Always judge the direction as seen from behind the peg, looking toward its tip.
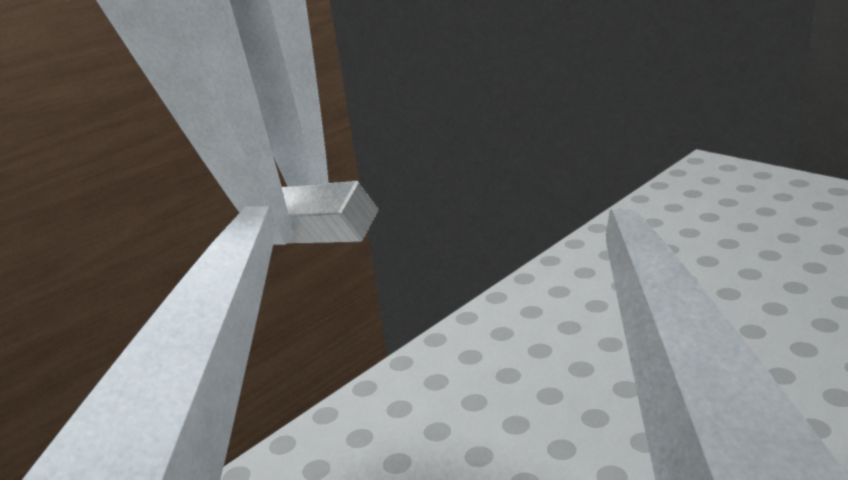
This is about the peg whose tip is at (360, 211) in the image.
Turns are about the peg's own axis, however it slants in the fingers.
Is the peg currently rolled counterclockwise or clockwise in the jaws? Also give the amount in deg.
Clockwise, 21 degrees
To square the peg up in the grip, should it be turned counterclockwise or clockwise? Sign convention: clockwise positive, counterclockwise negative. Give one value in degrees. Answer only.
-21
